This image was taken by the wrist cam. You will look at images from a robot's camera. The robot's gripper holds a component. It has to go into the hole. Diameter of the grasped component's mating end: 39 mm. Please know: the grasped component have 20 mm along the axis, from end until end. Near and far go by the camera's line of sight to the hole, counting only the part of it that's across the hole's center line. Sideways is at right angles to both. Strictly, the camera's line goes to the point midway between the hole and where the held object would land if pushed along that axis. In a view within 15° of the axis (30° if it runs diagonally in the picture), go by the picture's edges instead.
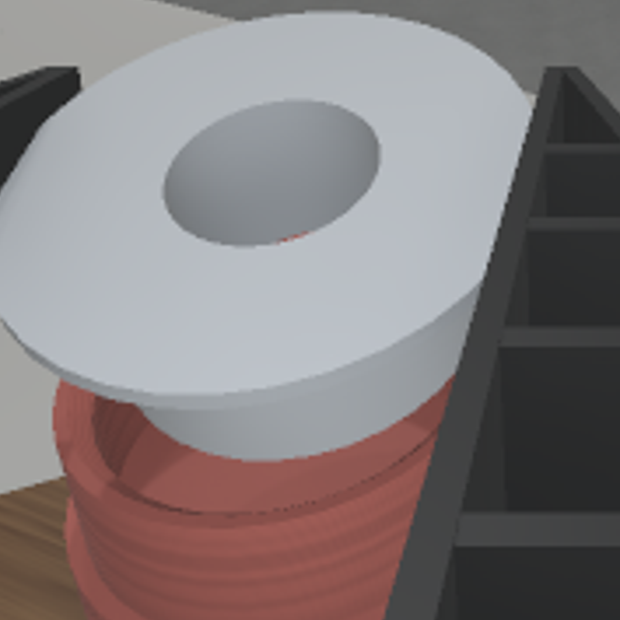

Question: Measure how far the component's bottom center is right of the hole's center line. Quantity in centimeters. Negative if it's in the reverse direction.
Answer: 0.35

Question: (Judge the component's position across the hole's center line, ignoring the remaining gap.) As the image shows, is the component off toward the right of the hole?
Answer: Yes

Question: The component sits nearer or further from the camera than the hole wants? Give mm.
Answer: Nearer, 3.3 mm.

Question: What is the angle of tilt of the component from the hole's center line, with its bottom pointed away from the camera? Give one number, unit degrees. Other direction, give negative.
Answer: 10

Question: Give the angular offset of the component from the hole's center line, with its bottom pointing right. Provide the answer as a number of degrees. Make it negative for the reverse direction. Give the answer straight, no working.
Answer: 4

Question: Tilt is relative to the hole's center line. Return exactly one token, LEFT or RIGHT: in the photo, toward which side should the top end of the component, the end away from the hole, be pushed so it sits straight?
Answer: RIGHT

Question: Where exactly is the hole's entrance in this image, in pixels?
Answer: (284, 354)

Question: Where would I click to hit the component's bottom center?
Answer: (309, 300)

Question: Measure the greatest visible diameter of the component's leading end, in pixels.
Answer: 380 px

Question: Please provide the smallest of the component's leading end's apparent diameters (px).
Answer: 267 px

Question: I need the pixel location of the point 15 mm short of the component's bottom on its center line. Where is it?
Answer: (283, 202)

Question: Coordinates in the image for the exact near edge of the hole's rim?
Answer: (304, 488)

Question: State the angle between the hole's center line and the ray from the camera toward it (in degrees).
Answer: 51°

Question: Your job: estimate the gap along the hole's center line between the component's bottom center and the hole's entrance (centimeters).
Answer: 0.92 cm

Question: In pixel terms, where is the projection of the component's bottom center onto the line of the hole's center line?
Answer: (273, 289)

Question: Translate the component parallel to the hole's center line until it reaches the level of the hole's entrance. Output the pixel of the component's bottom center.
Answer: (319, 365)

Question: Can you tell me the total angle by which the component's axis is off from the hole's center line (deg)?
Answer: 11°
